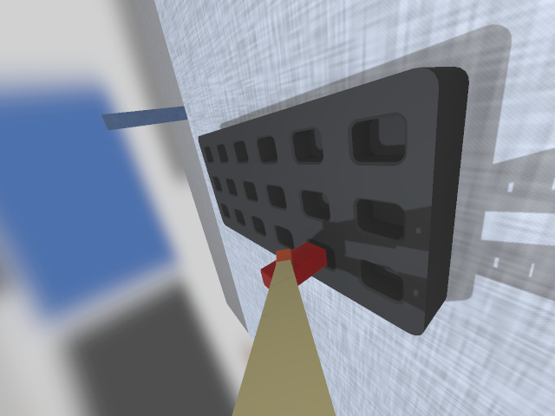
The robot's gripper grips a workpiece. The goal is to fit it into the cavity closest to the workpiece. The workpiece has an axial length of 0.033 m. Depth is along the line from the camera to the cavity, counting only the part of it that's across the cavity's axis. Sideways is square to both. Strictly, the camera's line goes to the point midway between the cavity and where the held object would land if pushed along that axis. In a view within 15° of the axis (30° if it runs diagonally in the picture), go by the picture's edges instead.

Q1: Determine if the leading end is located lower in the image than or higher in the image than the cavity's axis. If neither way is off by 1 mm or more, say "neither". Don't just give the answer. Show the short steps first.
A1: Leading end at [316, 252], cavity at [320, 254]
Gap along the axis ≈ 1.9 mm
Pushed straight in, it lands at [319, 251]
Its miss has a component of 3.5 px toward the top of the picture
Scale that way ≈ 1.84 px/mm
Offset = 3.5 / 1.84 = 1.9 mm
Answer: Higher

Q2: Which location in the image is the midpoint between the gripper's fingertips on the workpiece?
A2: [287, 270]

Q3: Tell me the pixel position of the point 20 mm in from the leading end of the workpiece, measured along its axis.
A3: [290, 270]

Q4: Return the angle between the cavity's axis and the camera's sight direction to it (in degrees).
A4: 55

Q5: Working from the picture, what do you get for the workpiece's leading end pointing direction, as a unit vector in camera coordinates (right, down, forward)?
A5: [0.79, -0.35, 0.51]

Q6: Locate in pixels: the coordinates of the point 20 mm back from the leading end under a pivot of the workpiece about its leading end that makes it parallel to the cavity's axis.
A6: [290, 270]
